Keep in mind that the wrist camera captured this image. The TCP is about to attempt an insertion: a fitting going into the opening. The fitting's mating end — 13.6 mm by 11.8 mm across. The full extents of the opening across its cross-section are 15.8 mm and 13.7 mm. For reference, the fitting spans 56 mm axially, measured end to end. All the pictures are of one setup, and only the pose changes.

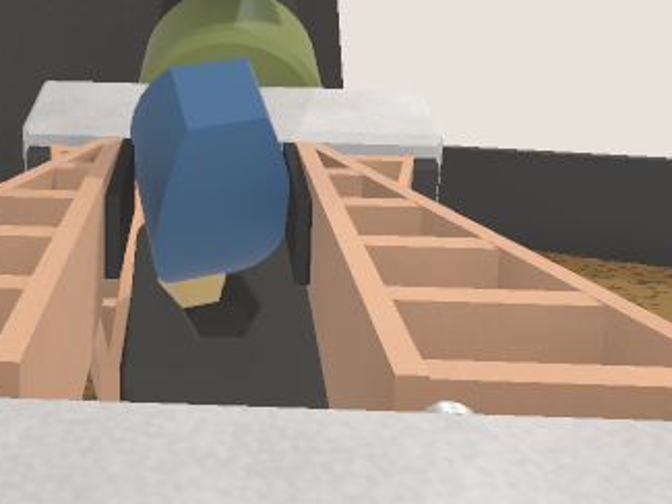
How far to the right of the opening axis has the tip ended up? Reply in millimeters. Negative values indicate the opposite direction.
-5.4
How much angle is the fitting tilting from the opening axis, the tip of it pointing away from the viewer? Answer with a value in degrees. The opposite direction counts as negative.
6

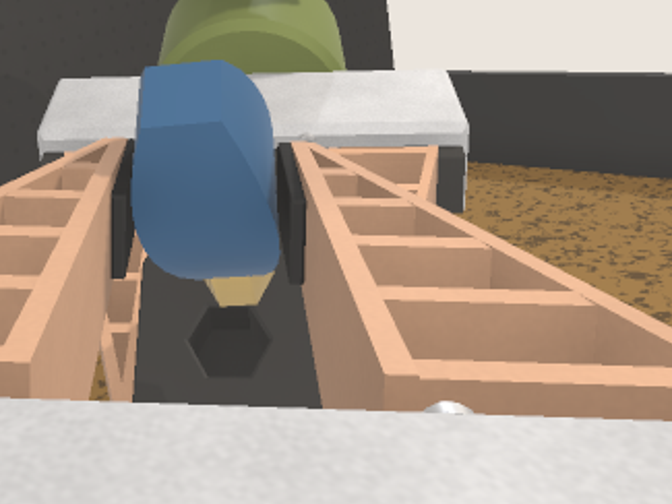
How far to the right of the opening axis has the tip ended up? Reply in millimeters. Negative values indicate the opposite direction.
3.2
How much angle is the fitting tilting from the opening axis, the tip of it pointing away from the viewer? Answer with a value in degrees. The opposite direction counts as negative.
1
